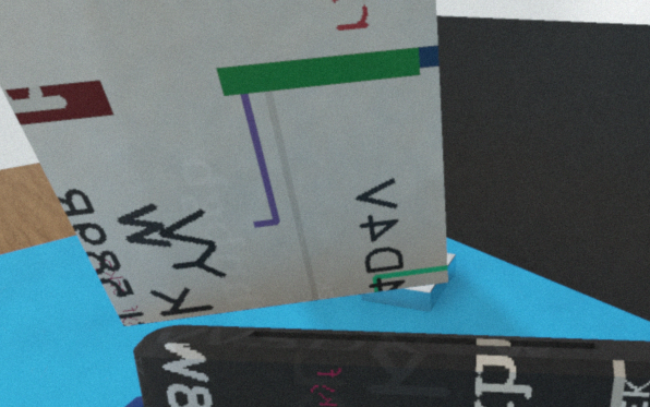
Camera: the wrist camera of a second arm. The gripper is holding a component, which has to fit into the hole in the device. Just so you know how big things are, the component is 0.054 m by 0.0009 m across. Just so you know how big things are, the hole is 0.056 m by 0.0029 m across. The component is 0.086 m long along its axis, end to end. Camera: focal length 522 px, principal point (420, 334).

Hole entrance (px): (418, 339)
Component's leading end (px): (290, 303)
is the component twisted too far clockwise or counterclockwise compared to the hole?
counterclockwise
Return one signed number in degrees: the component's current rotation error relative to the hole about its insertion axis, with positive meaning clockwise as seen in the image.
-13
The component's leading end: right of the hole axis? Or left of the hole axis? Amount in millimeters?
20.7 mm left
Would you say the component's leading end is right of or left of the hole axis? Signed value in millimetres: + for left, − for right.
20.7
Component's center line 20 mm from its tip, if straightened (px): (279, 179)
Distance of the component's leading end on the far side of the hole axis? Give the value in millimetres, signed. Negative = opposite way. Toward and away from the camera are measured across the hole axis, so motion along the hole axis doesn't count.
8.4
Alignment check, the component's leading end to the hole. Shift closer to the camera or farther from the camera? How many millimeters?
8.4 mm closer
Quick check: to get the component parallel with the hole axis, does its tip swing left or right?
Left
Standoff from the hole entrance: 4.5 mm
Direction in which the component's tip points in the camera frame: [0.07, 0.79, 0.61]
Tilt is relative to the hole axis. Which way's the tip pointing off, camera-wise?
Away from the camera.
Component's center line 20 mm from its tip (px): (259, 188)
